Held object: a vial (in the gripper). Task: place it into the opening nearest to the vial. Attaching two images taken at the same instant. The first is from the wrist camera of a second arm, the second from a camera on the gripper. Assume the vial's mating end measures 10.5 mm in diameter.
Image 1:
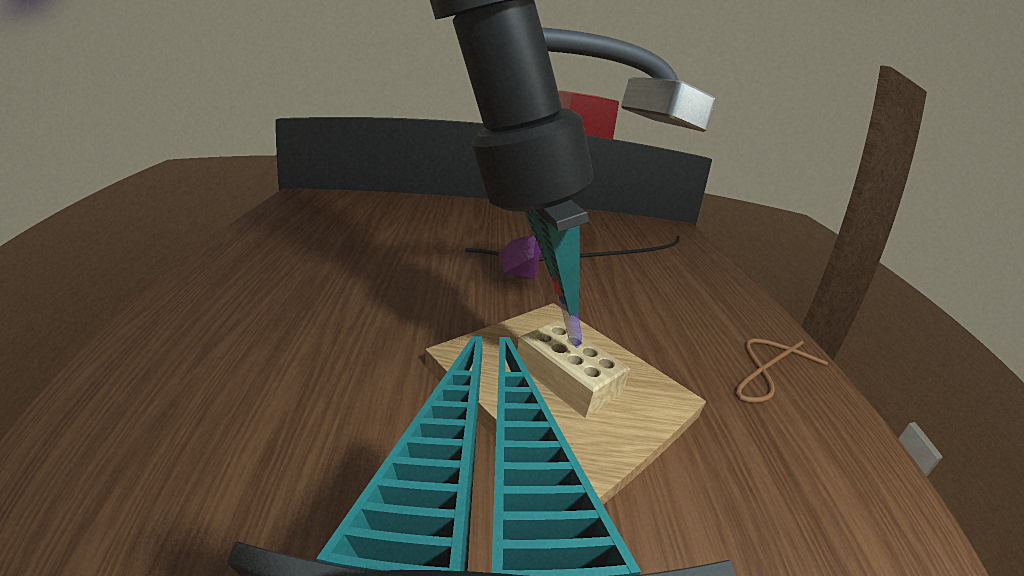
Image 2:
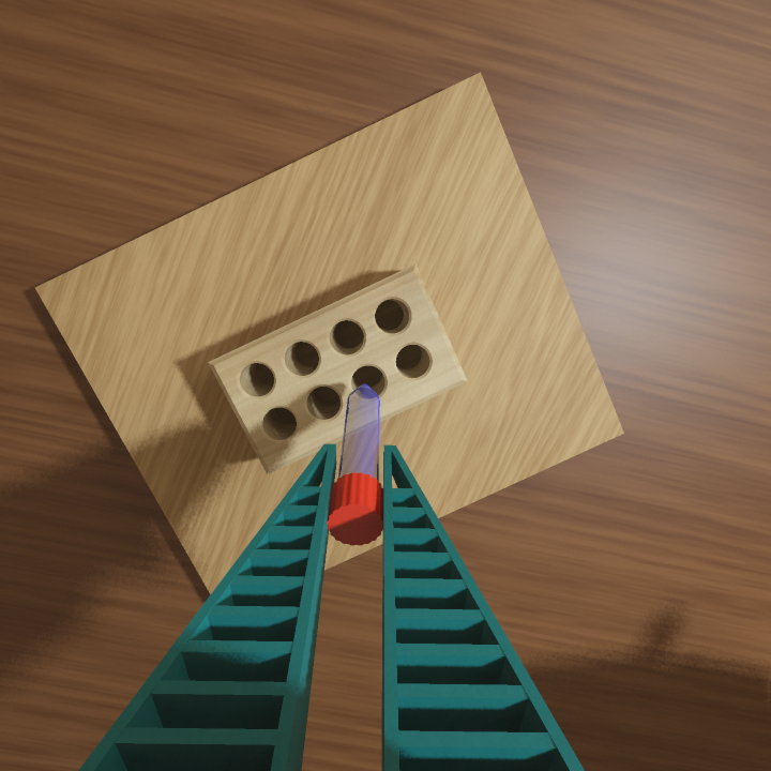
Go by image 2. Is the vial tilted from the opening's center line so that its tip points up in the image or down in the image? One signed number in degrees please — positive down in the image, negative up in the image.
-21
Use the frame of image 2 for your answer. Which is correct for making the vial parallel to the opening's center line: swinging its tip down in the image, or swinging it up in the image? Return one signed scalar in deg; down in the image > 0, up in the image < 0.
21
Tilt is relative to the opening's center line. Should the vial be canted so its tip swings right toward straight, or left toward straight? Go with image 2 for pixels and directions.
Left
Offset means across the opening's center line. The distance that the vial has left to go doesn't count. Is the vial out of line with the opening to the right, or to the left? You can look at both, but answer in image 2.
left
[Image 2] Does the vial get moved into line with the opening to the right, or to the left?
right
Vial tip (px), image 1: (577,346)
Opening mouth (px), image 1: (575,359)
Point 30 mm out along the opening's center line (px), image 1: (583,326)
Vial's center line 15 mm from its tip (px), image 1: (574,331)
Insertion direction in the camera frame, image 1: [-0.11, 0.88, 0.47]
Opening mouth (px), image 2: (368,382)
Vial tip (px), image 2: (364,387)
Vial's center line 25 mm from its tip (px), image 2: (361,430)
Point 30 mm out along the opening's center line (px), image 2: (368,397)
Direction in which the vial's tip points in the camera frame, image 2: [0.00, -0.50, 0.87]
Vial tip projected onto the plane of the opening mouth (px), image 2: (364,382)
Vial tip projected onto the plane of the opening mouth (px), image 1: (574,358)
